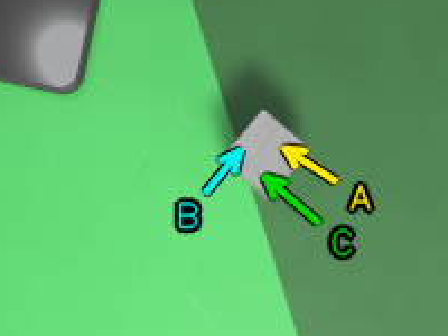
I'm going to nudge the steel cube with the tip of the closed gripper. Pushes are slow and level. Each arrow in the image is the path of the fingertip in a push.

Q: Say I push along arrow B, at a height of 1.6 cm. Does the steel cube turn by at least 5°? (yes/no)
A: yes

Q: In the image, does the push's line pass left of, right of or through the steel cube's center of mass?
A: Left of it

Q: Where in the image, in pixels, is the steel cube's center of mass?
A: [265, 157]

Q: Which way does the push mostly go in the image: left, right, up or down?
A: up

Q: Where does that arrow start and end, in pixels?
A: From [206, 191] to [239, 151]
